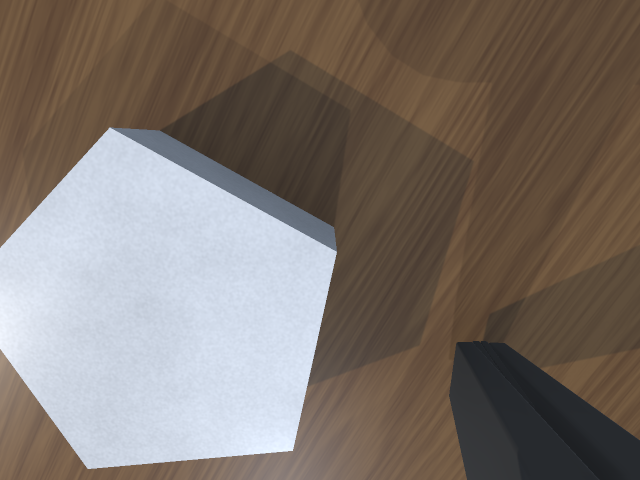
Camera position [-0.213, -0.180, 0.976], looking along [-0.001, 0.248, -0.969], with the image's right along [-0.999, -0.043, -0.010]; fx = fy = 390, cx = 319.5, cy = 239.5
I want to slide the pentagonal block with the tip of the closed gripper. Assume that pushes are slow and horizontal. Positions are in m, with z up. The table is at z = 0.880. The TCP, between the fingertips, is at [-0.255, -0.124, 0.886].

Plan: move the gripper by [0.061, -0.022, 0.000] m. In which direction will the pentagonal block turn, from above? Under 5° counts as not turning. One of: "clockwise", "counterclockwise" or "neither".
counterclockwise

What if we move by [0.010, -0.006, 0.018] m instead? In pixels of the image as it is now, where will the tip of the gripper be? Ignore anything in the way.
[465, 387]
